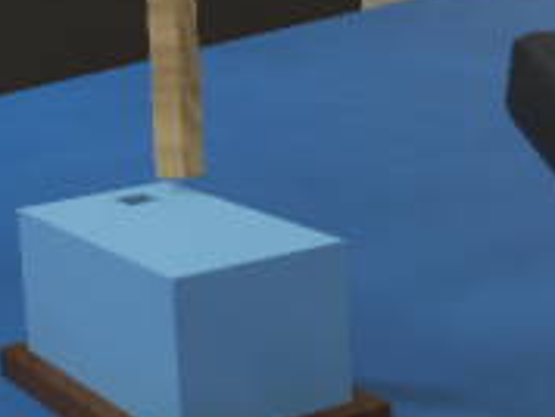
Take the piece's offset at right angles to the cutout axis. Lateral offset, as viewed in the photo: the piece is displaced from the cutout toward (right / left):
Right
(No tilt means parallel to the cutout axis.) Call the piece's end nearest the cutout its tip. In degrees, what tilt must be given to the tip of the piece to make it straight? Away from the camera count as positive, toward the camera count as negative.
+10°
